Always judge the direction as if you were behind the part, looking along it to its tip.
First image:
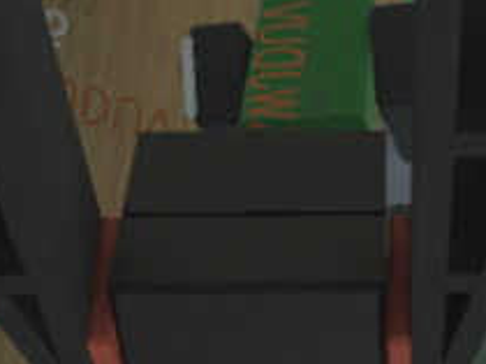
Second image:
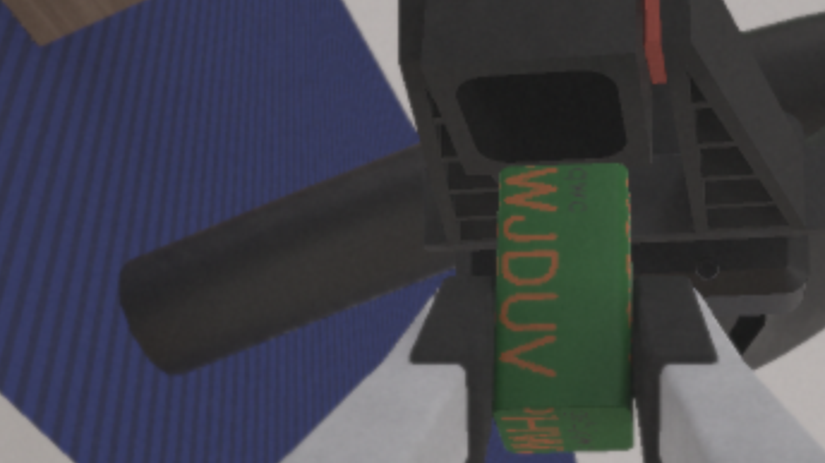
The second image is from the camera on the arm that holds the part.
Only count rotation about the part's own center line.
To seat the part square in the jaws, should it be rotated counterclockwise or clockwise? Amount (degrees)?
4° clockwise
